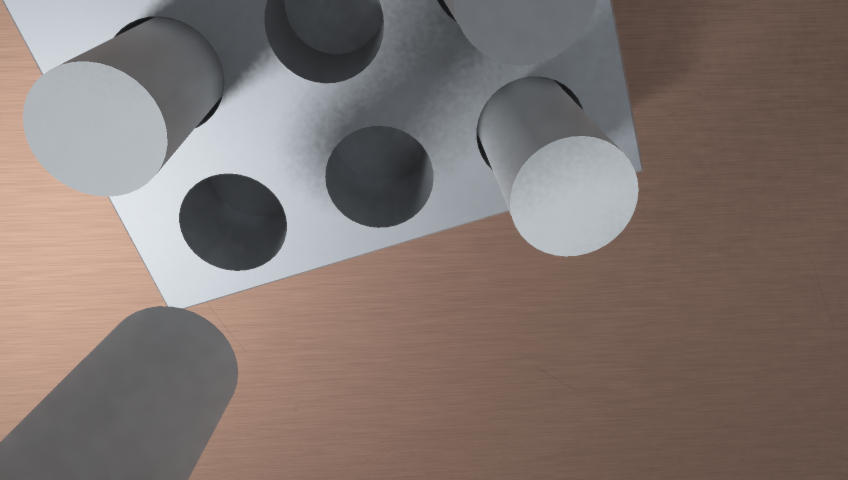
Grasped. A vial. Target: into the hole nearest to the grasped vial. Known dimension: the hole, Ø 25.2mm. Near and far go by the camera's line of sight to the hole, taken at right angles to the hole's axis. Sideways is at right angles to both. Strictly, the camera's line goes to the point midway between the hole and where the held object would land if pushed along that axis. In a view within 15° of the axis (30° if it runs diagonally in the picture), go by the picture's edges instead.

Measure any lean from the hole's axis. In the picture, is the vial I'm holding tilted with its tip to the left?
No
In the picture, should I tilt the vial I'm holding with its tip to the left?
Yes
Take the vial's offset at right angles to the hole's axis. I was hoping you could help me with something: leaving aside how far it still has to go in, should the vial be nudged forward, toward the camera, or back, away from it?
forward
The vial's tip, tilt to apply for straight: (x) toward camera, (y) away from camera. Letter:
x
